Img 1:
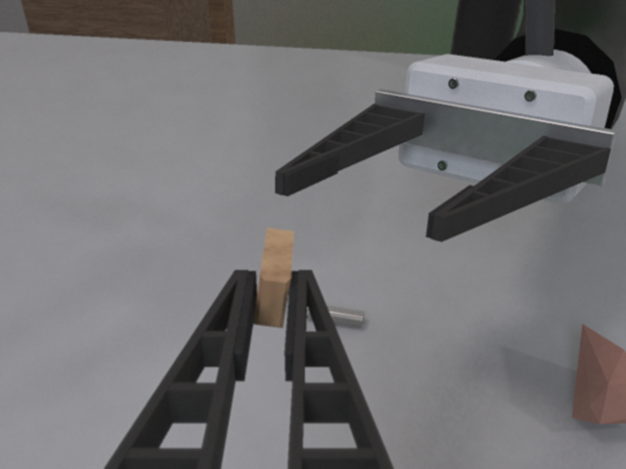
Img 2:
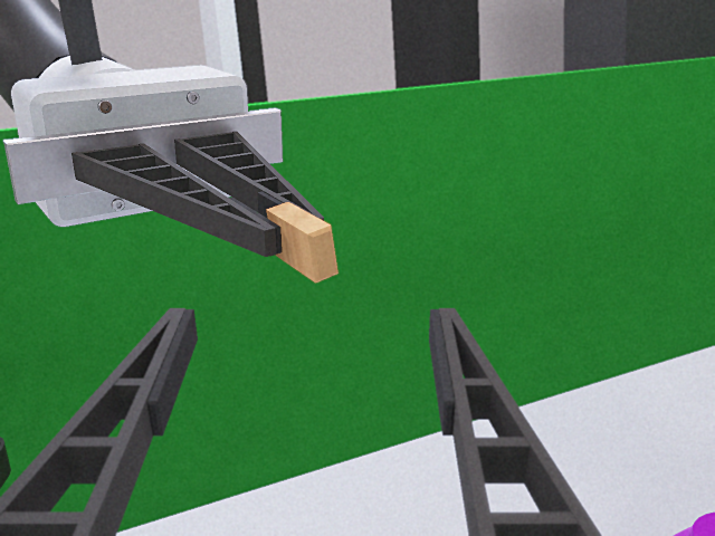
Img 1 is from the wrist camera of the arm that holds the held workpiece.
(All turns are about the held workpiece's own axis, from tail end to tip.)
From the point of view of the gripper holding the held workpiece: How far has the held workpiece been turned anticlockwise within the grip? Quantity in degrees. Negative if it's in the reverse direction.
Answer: -9
